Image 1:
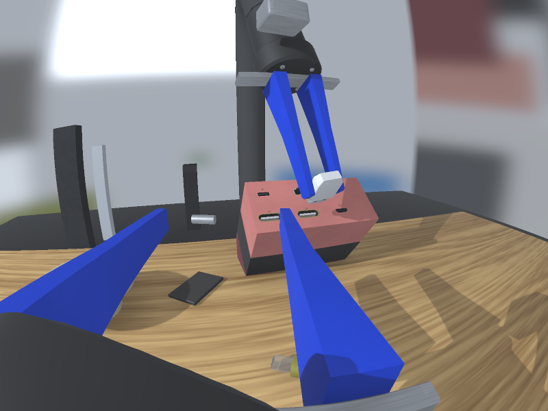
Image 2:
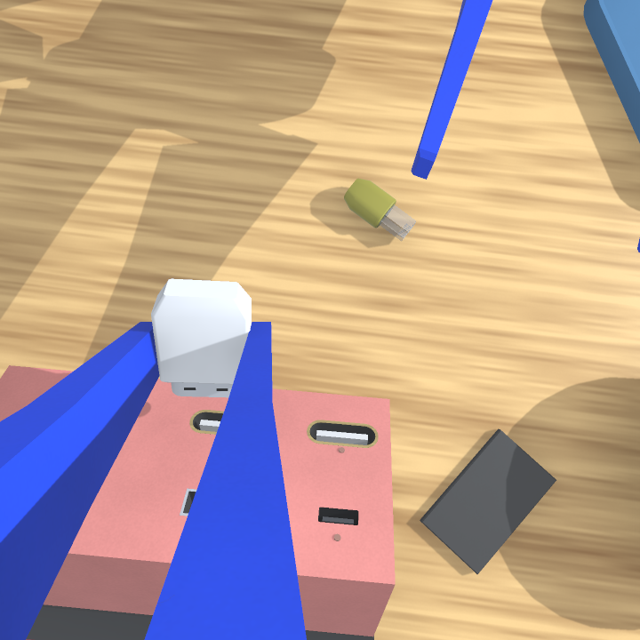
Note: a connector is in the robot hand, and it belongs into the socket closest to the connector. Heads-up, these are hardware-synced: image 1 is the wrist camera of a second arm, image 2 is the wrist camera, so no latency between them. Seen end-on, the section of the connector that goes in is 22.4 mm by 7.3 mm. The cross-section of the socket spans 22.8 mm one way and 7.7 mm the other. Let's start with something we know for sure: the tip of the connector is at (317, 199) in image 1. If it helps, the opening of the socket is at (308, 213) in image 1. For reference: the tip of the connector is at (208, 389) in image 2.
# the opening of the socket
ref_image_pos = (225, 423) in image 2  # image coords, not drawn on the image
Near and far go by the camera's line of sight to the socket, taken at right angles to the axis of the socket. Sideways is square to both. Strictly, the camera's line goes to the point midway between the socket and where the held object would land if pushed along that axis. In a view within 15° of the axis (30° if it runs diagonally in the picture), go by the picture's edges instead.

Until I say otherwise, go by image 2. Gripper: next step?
Swing the connector's back end 4.1° to the left and 5.6° nearer to the camera, pivoting on its leading end. Roll it 6.7° clockwise, as seen from its back end. Shift the connector 3.9 mm to the right. Then guide it straight in.
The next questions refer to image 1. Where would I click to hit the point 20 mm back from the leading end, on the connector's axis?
(323, 187)
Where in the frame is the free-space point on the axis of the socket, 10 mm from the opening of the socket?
(311, 207)
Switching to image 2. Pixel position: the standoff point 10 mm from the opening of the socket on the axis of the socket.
(223, 405)
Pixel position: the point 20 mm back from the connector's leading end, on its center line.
(205, 341)
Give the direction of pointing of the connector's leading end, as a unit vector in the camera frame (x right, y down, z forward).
[-0.09, 0.79, 0.61]
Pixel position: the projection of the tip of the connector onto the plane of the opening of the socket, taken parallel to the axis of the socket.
(214, 426)
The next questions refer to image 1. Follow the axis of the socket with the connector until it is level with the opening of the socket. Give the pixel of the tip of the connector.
(310, 212)
